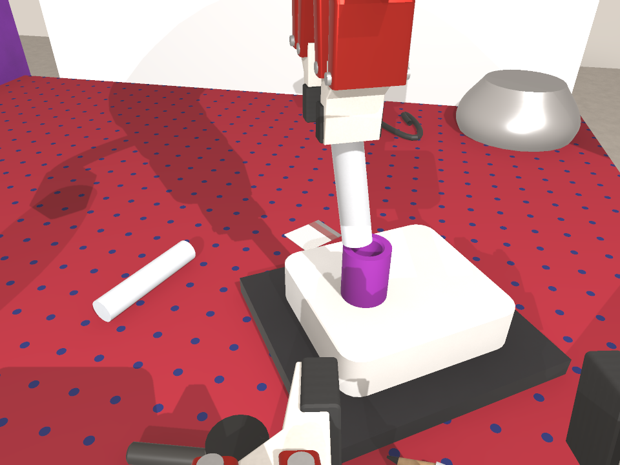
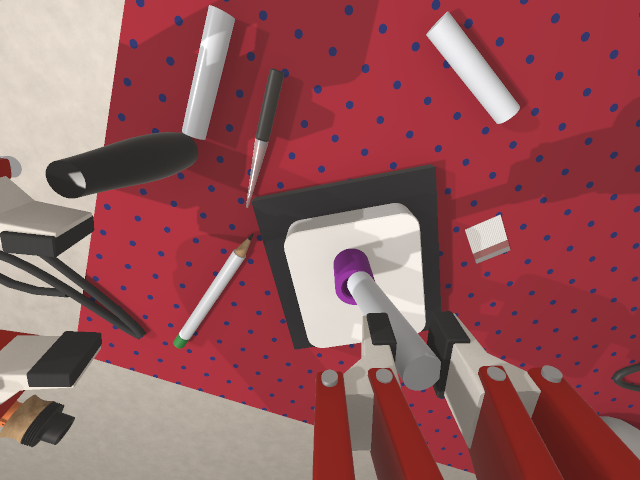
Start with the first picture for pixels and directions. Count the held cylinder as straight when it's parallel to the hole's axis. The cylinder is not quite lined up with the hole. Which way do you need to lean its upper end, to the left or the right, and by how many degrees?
To the right, 9°
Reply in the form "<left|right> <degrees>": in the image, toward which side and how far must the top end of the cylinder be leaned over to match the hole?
right 9
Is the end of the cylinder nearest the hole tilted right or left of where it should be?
right
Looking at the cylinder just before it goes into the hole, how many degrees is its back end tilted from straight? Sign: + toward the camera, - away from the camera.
-8°
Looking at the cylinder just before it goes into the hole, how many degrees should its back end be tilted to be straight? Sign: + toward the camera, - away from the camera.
+8°
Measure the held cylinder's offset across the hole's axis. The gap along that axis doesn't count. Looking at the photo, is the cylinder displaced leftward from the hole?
Yes
